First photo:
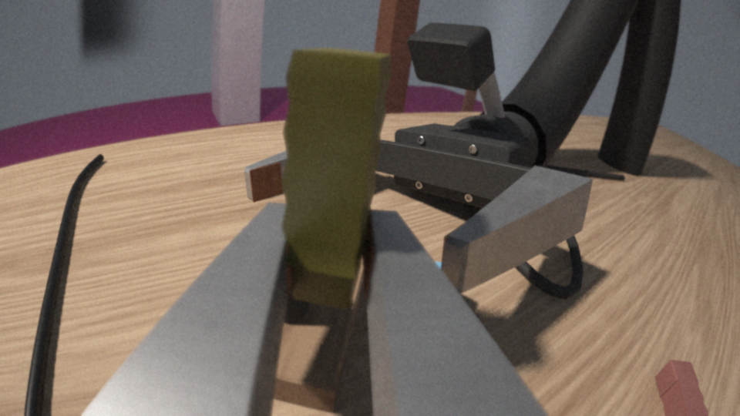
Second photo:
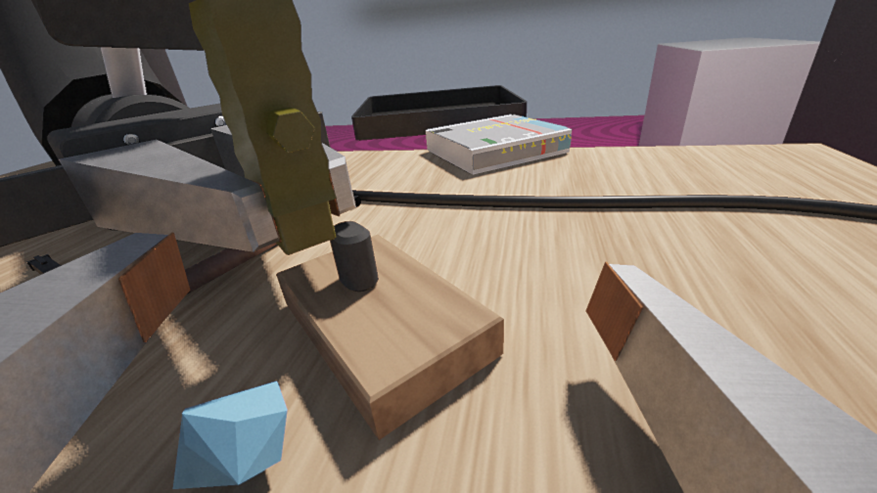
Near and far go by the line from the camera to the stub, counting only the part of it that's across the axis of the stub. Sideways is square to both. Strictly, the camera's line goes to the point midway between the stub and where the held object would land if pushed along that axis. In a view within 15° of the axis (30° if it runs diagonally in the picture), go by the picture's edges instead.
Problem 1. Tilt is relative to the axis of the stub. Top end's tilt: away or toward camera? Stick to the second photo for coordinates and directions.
toward
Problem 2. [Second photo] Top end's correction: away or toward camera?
away
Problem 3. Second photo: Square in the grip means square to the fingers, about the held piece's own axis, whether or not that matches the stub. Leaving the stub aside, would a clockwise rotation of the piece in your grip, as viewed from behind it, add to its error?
Yes
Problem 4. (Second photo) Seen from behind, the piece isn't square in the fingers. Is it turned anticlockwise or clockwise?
clockwise
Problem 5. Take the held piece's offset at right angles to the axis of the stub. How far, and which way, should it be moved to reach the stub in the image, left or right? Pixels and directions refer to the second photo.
14 mm right
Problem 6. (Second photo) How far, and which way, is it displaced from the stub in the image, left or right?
14 mm left
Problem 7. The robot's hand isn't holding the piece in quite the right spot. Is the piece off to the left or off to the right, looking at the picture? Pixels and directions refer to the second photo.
It's off to the left.
